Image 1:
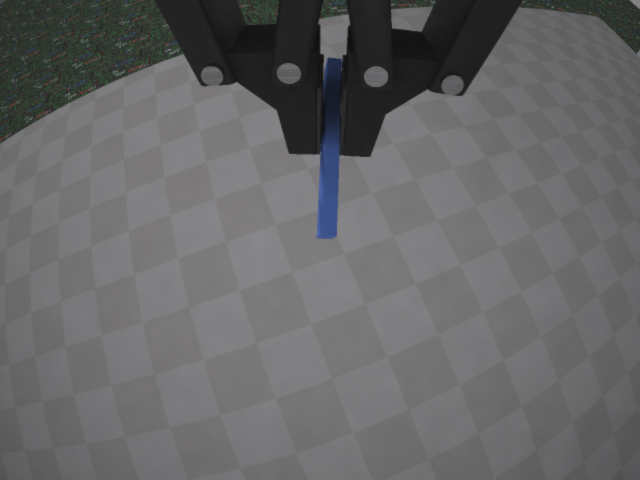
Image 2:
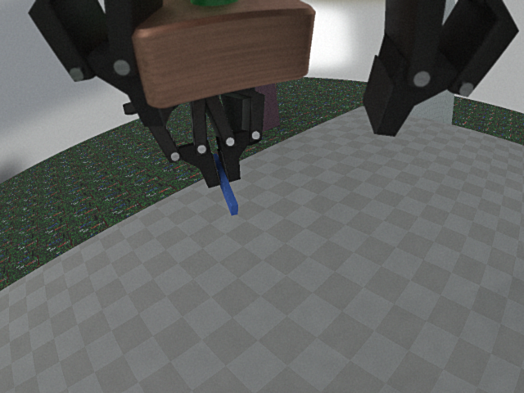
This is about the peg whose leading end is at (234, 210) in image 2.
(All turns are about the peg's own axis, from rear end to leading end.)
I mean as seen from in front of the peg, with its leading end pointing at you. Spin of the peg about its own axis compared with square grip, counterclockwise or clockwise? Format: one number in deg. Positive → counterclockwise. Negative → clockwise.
-6.8
